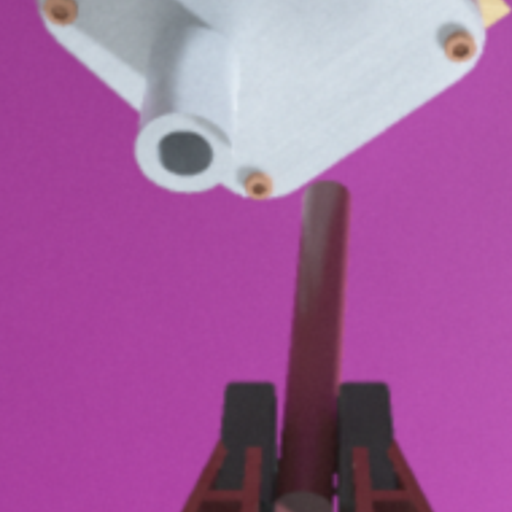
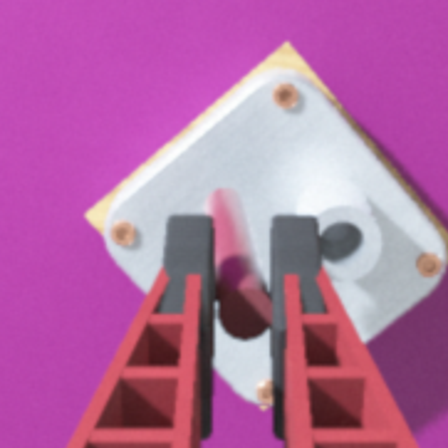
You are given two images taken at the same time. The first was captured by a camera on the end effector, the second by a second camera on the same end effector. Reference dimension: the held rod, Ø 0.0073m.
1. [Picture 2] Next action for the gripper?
Tilt the held rod's tail end 3.5° left, pivoting on its tip. Move the held rod 21.0 mm right and 7.1 mm down in the image. Then slide it straight in.
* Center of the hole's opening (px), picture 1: (184, 153)
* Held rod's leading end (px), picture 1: (327, 199)
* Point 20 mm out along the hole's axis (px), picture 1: (175, 245)
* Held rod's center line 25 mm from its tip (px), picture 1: (318, 317)
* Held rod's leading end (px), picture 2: (225, 207)
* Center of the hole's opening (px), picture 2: (342, 243)
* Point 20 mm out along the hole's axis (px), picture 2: (352, 276)
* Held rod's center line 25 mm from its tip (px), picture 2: (232, 245)
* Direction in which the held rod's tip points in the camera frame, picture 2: [-0.06, -0.26, 0.96]
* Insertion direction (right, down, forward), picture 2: [0.00, -0.26, 0.97]
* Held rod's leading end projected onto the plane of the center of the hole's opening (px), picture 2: (225, 205)
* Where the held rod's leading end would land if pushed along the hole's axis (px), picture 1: (327, 191)
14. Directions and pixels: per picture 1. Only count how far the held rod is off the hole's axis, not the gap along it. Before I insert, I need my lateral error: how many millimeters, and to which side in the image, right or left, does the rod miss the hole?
21.4 mm, right
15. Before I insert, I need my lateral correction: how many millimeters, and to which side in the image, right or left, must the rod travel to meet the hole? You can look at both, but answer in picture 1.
21.4 mm, left
